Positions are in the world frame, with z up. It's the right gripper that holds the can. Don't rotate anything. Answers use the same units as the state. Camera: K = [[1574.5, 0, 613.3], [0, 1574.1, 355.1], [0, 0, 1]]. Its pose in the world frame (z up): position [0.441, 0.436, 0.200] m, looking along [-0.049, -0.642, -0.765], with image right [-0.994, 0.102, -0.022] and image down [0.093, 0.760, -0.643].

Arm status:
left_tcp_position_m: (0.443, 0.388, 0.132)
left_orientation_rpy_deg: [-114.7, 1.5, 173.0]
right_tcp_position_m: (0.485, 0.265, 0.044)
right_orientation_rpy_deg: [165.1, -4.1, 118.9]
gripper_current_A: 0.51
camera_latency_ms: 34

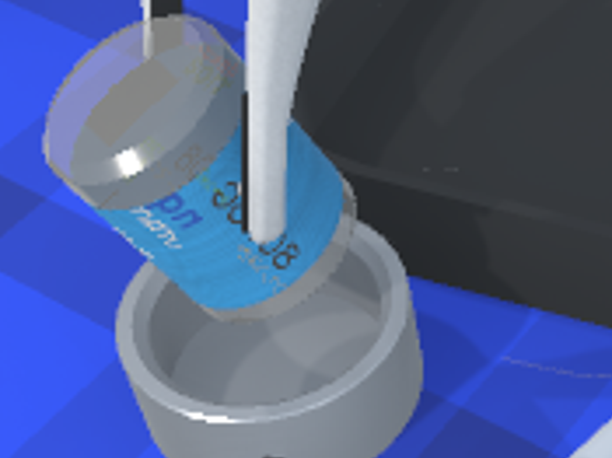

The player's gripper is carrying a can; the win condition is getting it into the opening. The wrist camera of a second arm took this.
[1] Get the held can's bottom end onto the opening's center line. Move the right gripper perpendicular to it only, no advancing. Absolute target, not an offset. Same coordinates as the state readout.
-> (0.489, 0.269, 0.044)
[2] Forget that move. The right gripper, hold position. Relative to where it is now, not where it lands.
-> (0.000, 0.000, 0.000)
